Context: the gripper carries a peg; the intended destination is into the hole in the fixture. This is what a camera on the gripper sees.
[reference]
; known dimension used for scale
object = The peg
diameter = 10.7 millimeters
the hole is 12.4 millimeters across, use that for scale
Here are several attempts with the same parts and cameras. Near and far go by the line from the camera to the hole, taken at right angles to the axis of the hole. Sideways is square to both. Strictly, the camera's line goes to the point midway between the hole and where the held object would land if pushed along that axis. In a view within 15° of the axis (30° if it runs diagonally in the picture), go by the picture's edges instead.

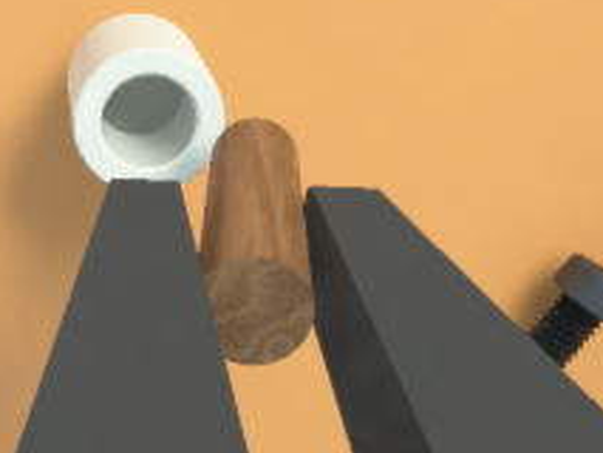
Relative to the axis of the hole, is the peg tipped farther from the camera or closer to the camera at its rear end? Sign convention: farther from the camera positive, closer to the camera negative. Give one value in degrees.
-4

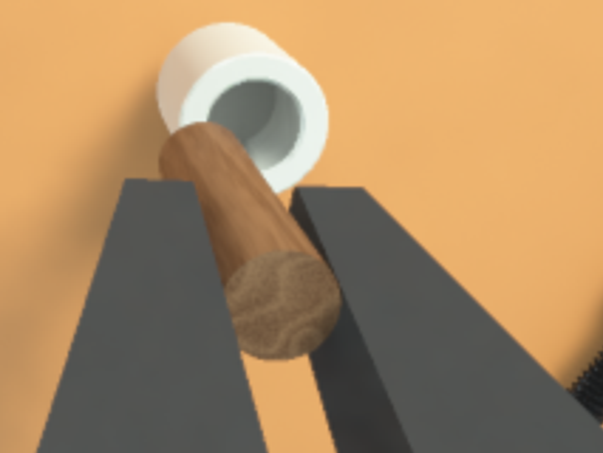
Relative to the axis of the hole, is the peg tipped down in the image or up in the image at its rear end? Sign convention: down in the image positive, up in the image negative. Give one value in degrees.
0

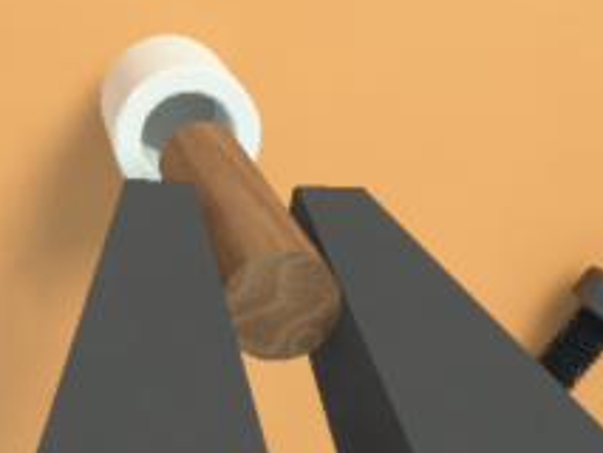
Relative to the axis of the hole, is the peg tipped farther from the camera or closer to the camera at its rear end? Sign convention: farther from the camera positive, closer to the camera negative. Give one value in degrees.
0

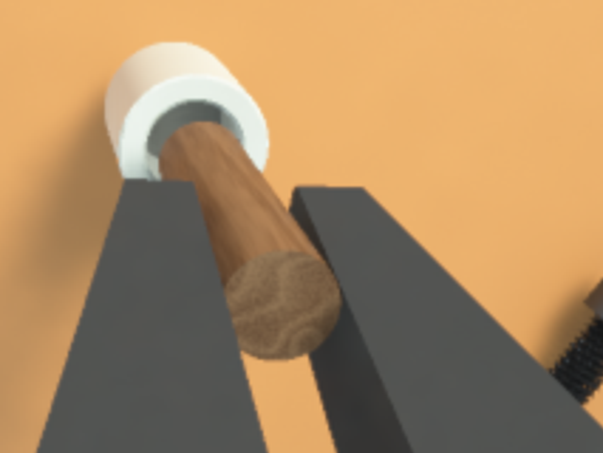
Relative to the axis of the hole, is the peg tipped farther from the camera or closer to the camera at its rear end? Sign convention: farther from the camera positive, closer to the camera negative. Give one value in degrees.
0

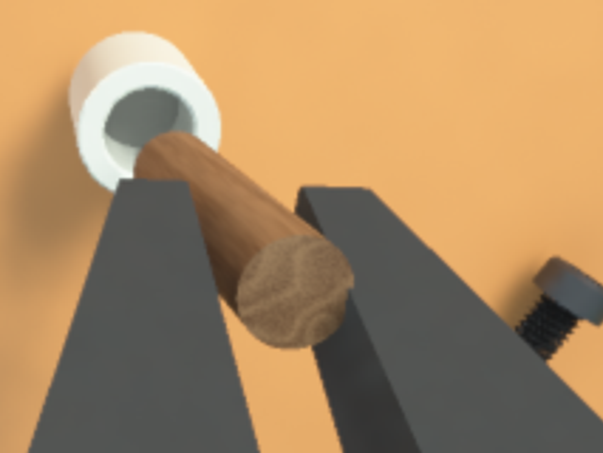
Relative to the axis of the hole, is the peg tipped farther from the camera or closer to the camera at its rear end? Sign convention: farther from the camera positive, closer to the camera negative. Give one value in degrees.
0

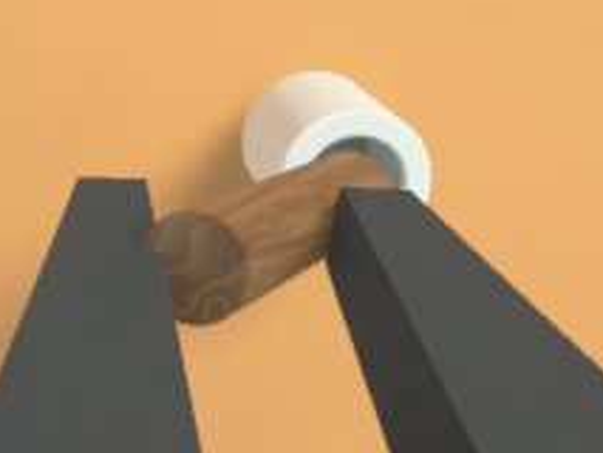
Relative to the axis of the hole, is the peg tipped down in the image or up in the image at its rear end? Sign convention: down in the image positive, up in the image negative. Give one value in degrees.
-6

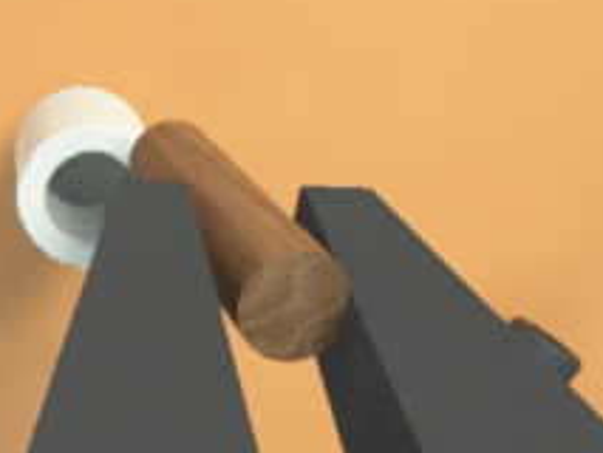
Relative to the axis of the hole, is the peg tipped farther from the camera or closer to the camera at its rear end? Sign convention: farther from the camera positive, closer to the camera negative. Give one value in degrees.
3

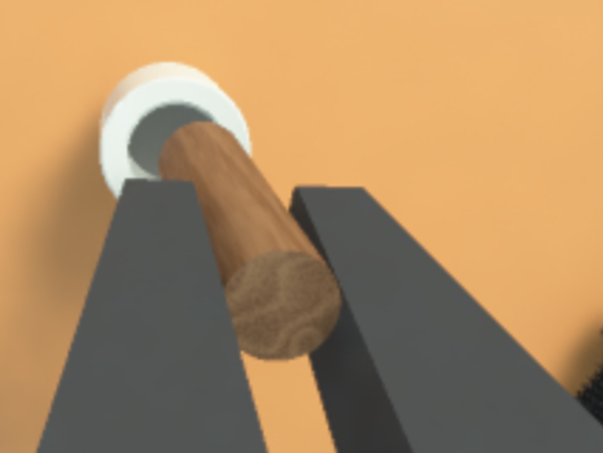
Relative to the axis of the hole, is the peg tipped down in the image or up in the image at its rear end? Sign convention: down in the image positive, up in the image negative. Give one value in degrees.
7
